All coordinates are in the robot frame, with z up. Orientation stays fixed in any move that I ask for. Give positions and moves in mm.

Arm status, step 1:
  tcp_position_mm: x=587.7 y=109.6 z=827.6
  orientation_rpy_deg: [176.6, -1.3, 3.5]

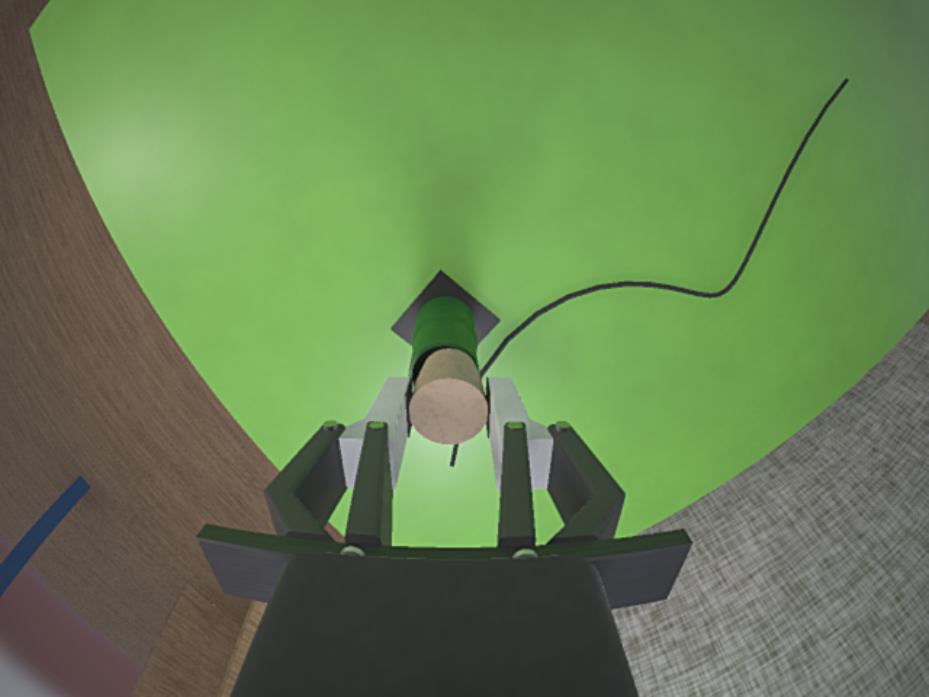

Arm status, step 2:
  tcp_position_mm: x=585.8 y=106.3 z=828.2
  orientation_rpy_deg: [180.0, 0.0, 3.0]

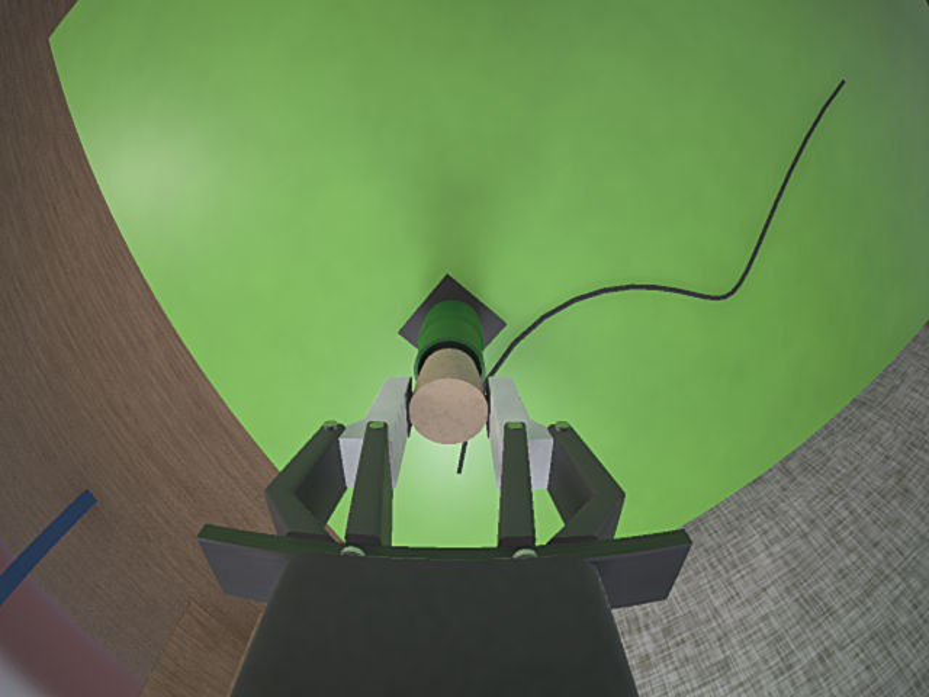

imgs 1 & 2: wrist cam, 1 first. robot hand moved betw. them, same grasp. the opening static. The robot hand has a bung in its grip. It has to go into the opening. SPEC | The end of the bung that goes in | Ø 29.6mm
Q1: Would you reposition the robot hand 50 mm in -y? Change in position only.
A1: x=0.0 y=-50.0 z=0.0
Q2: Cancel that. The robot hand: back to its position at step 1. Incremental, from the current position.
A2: x=1.9 y=3.3 z=-0.6
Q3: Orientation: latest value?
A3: [180.0, 0.0, 3.0]
